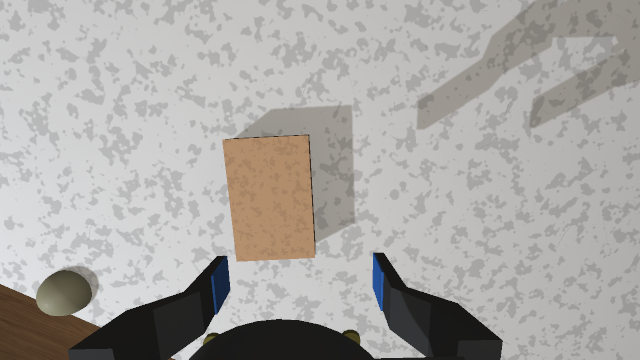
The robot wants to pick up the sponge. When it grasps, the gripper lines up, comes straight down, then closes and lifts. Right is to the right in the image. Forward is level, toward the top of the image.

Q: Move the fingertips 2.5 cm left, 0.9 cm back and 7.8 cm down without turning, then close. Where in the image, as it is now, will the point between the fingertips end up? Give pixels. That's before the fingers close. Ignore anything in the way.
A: (276, 230)

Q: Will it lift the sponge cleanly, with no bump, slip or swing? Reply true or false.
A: true
